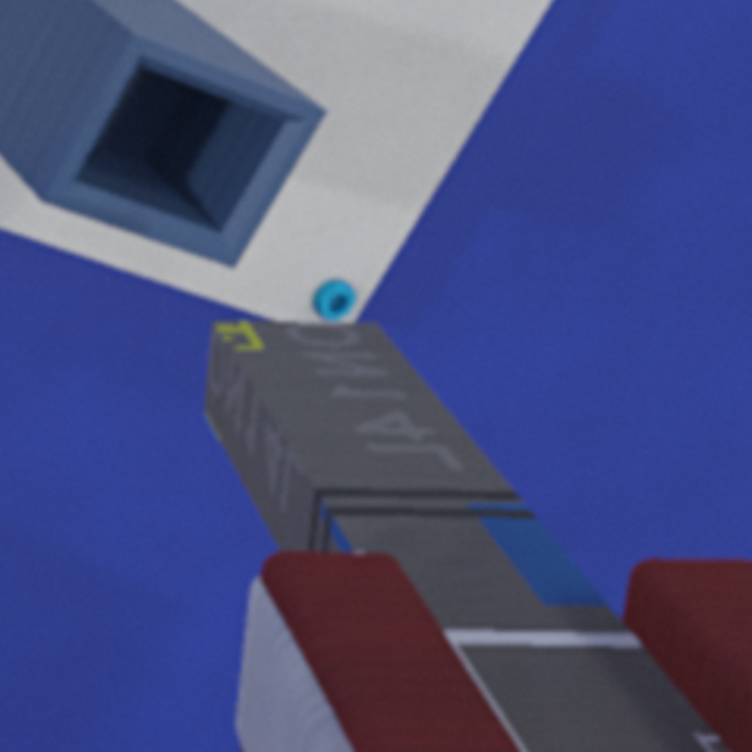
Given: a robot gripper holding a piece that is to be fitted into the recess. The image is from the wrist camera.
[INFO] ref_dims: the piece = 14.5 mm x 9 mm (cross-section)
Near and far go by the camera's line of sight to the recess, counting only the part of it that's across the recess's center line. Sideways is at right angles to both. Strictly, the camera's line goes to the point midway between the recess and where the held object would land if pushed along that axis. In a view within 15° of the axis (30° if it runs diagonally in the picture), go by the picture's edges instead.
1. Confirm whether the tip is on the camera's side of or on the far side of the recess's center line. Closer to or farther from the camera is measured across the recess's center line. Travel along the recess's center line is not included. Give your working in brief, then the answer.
Tip at [287, 364], recess at [186, 156]
Gap along the axis ≈ 22.0 mm
Pushed straight in, it lands at [171, 248]
Its miss has a component of 54.6 px away from the camera
Scale that way ≈ 7.95 px/mm
Offset = 54.6 / 7.95 = 6.9 mm
Answer: Far side
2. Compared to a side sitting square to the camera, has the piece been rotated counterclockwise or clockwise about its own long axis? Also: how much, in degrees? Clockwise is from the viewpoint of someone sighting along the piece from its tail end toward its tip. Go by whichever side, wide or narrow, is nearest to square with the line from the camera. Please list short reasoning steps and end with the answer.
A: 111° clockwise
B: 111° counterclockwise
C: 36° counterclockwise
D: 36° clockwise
Across its tip, its midline runs from [212, 363] to [362, 365]
Square to the camera, that would run from [222, 403] to [353, 325]
So it's rolled about 36° clockwise
Answer: D
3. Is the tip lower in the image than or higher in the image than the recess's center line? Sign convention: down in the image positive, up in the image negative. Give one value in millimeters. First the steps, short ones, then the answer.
Tip at [287, 364], recess at [186, 156]
Gap along the axis ≈ 22.0 mm
Pushed straight in, it lands at [171, 248]
Its miss has a component of 77.3 px down in the image
Scale that way ≈ 10.1 px/mm
Offset = 77.3 / 10.1 = 7.7 mm
Answer: 7.7
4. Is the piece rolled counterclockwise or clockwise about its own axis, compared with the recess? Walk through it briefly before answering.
Across its tip, its midline runs from [212, 363] to [362, 365]
Matched to the recess, that would run from [221, 335] to [352, 393]
So it's rolled about 24° counterclockwise
Answer: Counterclockwise
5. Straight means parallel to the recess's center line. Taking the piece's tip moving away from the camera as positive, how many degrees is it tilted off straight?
15°
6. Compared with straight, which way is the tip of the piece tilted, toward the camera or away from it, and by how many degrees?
Away from the camera, 15°
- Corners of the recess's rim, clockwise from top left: [143, 68], [292, 126], [227, 239], [78, 186]
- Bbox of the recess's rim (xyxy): [78, 68, 292, 239]
